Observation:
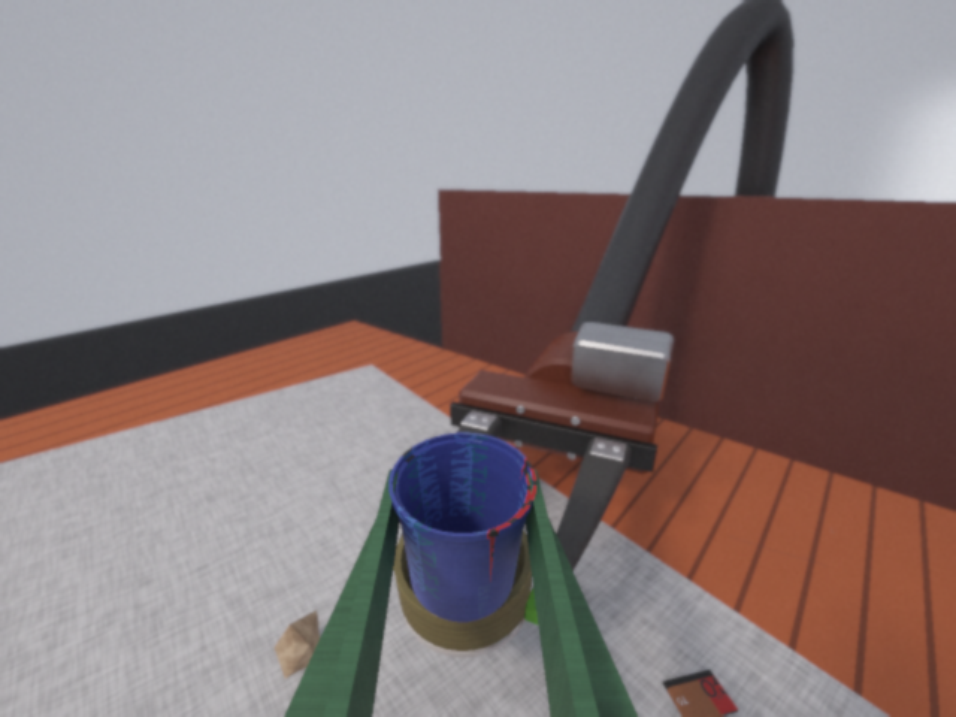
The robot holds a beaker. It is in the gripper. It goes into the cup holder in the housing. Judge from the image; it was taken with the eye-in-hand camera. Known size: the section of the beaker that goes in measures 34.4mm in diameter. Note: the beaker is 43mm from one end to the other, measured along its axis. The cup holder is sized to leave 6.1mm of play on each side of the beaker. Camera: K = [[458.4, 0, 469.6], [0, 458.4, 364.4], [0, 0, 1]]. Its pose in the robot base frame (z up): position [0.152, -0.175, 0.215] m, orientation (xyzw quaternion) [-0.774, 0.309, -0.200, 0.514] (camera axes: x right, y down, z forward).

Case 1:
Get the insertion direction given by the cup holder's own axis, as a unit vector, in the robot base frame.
[0.10, 0.05, -0.99]
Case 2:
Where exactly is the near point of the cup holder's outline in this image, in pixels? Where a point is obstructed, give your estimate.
(467, 611)
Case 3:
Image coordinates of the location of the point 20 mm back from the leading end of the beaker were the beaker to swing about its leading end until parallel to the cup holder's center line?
(459, 531)
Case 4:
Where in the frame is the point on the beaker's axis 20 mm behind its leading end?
(462, 531)
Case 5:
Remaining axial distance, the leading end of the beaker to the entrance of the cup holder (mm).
8.4 mm
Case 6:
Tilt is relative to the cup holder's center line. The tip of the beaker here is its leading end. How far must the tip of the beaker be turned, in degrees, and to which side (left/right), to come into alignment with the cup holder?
3 degrees, right
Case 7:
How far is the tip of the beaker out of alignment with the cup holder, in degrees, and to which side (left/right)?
3 degrees, left
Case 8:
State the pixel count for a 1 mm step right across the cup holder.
2.7
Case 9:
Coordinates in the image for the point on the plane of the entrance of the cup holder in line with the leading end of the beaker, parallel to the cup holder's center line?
(463, 588)
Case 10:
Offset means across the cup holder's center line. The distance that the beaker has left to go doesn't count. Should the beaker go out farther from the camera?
Yes
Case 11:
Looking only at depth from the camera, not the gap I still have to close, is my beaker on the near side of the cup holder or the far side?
It's on the near side.
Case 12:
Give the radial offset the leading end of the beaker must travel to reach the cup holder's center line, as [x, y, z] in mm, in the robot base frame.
[9.8, 11.1, 1.5]
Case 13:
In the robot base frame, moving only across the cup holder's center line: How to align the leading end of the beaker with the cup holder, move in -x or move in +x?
+x
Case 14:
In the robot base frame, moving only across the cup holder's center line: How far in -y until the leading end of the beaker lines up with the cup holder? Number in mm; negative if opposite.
-11.1
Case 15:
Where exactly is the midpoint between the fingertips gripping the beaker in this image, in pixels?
(462, 478)
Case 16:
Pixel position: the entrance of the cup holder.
(462, 552)
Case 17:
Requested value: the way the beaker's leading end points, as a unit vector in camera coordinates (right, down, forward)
[-0.01, 0.88, 0.48]
